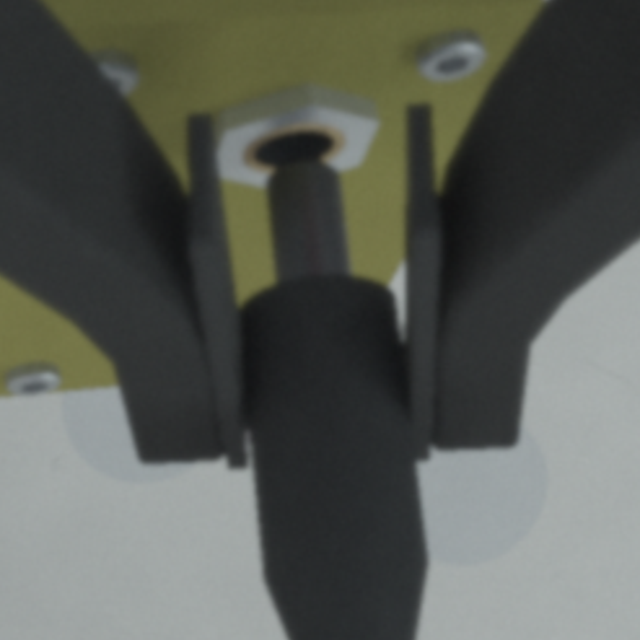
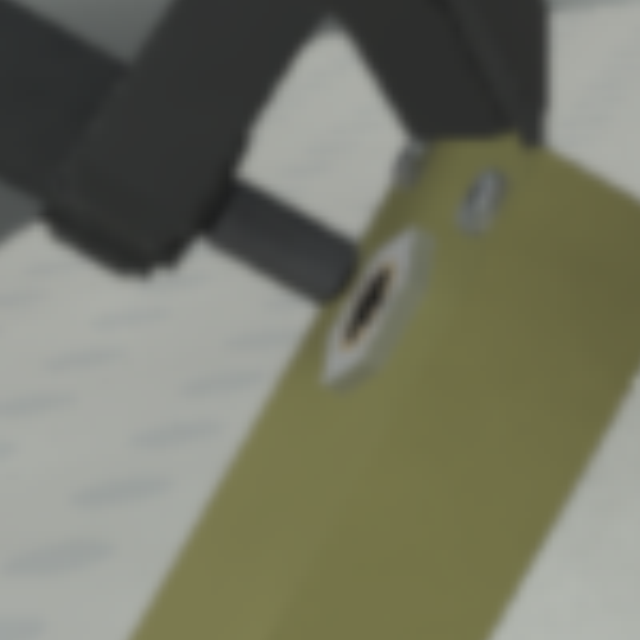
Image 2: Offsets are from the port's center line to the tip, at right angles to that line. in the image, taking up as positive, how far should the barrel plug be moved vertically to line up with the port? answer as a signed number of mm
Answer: -0.9 mm
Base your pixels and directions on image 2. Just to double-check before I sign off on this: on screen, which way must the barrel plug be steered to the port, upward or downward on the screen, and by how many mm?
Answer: Downward, 0.9 mm
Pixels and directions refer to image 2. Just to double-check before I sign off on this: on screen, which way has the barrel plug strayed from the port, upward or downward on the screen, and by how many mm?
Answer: Upward, 0.9 mm
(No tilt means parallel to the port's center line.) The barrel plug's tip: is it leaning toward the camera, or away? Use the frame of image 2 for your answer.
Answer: toward
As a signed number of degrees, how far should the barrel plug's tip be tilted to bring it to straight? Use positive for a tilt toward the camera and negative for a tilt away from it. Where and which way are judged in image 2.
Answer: -5°
